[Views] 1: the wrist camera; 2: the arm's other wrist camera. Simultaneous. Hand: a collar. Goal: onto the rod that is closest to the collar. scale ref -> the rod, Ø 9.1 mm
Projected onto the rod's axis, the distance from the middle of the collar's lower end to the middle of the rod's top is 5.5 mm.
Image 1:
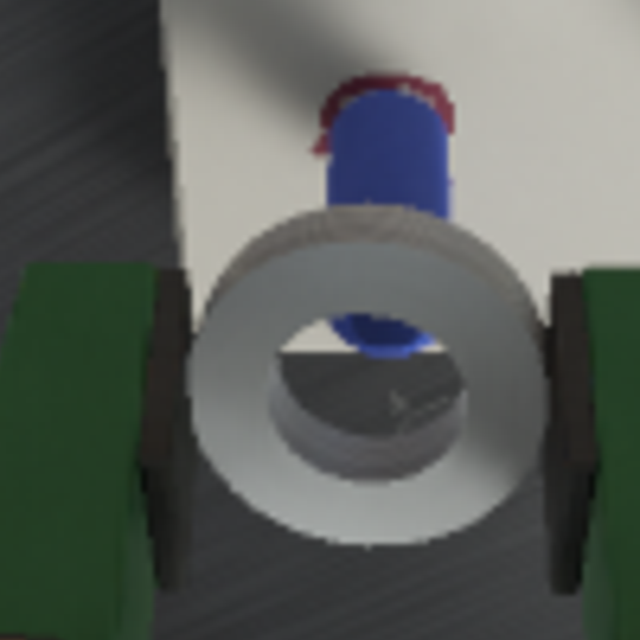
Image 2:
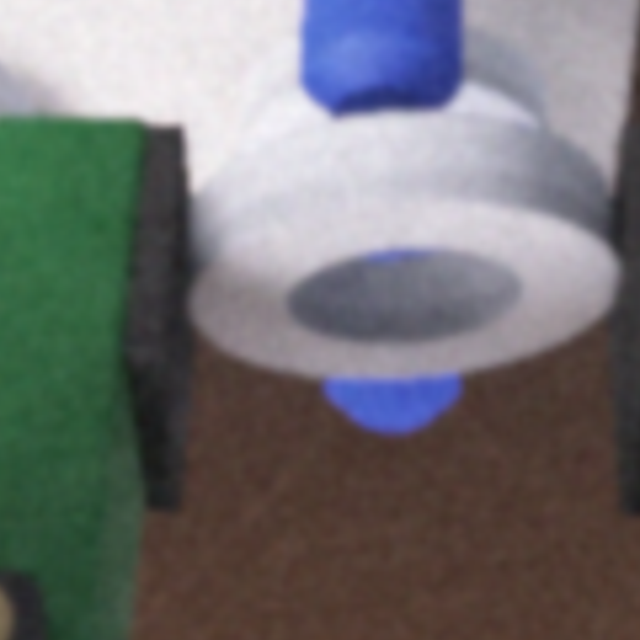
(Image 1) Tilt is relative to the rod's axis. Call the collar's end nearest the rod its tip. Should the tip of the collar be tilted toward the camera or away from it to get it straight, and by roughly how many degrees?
Toward the camera, 4°
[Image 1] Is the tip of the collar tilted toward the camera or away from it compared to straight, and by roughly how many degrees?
Away from the camera, 4°
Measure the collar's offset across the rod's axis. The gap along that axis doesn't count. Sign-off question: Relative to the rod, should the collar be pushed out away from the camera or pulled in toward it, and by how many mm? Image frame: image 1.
Out away from the camera, 1.0 mm
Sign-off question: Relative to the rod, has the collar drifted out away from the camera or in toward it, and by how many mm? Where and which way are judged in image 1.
In toward the camera, 1.0 mm
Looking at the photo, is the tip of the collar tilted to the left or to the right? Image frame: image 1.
To the right.
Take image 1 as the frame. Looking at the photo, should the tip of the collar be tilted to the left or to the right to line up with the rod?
To the left.
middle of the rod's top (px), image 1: [388, 319]
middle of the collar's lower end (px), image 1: [372, 356]
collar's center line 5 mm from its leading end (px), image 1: [366, 399]
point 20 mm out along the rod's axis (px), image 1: [388, 516]
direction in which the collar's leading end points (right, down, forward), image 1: [0.09, -0.48, 0.87]
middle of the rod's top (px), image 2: [380, 110]
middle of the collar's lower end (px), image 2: [398, 208]
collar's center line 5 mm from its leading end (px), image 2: [405, 294]
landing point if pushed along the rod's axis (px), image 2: [399, 120]
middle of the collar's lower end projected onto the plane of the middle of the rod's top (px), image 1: [373, 307]
